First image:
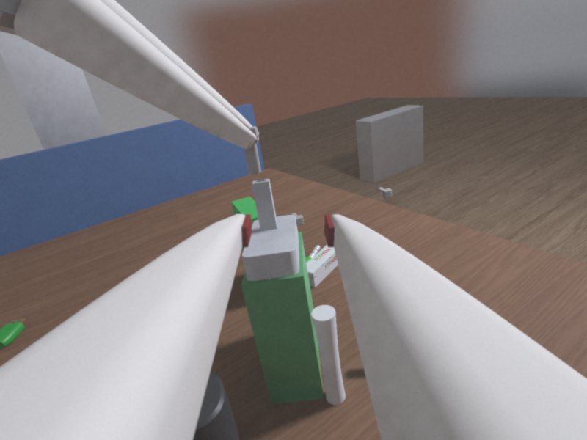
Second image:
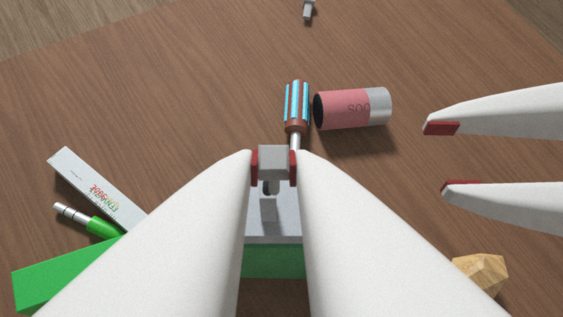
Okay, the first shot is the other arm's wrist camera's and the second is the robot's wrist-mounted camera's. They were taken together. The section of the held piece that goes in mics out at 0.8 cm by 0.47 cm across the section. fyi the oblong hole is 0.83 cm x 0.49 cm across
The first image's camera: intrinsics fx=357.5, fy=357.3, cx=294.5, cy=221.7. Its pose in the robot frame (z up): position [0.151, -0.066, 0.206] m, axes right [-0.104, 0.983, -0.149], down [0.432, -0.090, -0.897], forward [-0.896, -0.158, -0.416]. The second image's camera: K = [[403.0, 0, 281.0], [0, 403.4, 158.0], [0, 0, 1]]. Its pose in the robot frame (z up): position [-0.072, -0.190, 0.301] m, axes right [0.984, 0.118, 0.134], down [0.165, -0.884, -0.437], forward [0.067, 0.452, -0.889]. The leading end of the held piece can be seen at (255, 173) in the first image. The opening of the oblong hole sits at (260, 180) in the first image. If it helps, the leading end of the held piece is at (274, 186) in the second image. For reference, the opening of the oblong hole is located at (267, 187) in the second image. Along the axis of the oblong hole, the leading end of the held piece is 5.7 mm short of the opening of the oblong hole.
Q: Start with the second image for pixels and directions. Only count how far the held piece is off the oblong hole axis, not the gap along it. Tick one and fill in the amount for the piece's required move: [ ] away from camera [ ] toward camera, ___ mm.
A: Away from camera, 2.2 mm
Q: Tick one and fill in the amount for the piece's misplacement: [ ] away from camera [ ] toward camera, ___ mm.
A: Toward camera, 2.2 mm
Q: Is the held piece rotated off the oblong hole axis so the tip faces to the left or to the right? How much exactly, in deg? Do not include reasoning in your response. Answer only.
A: Right, 1°
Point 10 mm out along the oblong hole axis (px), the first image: (257, 165)
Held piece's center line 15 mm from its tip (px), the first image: (250, 149)
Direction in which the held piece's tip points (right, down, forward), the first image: [0.15, 0.94, 0.30]
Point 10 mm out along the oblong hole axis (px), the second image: (267, 178)
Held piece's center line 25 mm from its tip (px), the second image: (273, 161)
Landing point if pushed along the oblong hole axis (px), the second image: (274, 191)
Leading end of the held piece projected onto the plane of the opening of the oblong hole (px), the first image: (256, 182)
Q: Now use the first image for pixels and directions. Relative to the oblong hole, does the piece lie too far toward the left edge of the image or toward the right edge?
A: It lies too far toward the left edge.
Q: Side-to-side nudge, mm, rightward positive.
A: 2.5 mm
